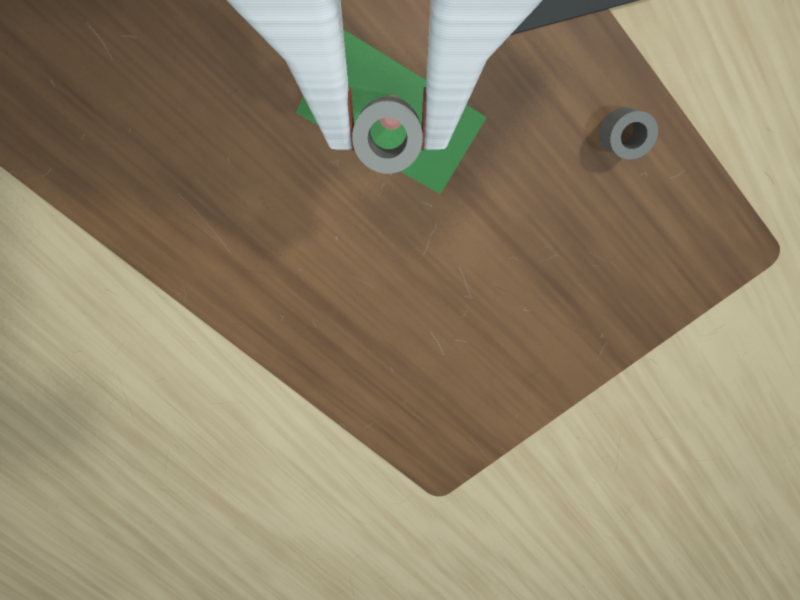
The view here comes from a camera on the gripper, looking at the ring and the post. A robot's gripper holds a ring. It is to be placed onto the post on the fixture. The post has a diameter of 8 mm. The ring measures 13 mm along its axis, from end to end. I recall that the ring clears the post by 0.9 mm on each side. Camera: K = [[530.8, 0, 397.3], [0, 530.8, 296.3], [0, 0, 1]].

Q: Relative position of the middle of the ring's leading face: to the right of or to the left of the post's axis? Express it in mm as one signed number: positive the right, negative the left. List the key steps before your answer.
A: Leading end at (388,130), post at (391,117)
Gap along the axis ≈ 31.4 mm
Pushed straight on, it lands at (390,115)
Its miss has a component of 1.2 px to the left
Scale that way ≈ 3.12 px/mm
Offset = 1.2 / 3.12 = 0.4 mm
Final answer: -0.4
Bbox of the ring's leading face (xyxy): [356, 96, 420, 162]
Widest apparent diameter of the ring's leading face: 67 px
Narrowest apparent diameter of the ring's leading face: 64 px
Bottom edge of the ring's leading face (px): (388,162)
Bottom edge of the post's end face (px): (391,124)
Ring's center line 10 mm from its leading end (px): (387,136)
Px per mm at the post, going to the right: 3.1
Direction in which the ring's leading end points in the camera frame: [0.00, -0.43, 0.90]
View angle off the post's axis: 7°
